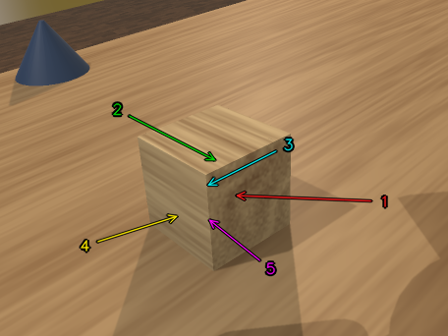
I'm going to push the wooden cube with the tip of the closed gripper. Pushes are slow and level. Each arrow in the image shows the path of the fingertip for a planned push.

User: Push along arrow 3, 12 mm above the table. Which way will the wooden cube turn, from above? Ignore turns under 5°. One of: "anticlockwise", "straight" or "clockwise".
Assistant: anticlockwise
